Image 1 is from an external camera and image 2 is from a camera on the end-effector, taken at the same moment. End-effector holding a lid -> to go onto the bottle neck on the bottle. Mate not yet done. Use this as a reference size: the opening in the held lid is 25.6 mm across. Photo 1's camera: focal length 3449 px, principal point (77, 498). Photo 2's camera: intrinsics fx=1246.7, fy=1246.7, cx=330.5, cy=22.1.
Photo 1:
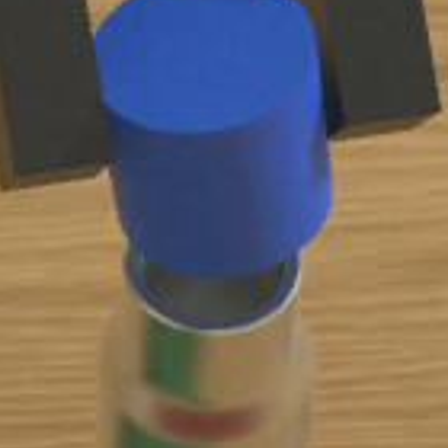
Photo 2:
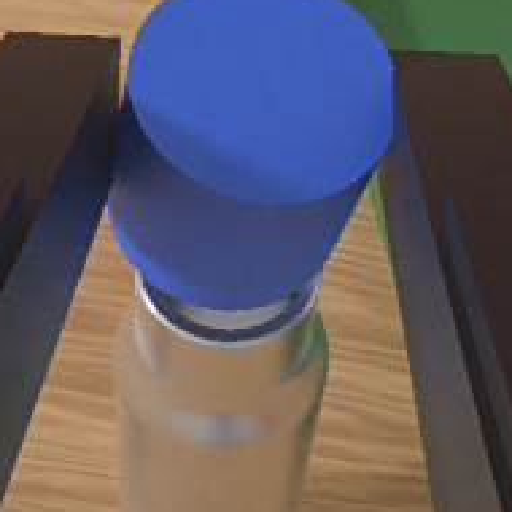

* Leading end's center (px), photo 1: (225, 198)
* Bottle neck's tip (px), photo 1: (213, 259)
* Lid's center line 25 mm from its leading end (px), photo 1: (203, 65)
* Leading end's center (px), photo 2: (225, 199)
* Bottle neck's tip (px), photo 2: (229, 260)
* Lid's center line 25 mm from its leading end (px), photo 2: (262, 92)
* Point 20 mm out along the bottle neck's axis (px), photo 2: (237, 169)
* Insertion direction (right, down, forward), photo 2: [-0.10, 0.68, 0.72]
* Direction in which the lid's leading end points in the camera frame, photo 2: [-0.22, 0.57, 0.79]
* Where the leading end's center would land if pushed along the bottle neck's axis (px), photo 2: (221, 259)
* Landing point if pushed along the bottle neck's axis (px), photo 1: (221, 259)
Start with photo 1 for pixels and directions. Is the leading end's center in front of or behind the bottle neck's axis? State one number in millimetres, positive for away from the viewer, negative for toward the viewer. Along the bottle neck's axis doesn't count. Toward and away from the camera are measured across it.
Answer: 0.2
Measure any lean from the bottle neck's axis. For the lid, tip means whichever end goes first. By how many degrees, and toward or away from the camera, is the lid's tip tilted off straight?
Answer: 5 degrees, toward the camera.
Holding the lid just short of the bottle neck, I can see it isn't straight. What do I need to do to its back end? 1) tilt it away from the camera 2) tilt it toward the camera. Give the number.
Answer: 2
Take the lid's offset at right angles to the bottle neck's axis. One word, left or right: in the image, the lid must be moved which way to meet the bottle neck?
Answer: left
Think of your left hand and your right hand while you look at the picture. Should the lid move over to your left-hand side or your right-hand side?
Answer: It should move over to the left-hand side.
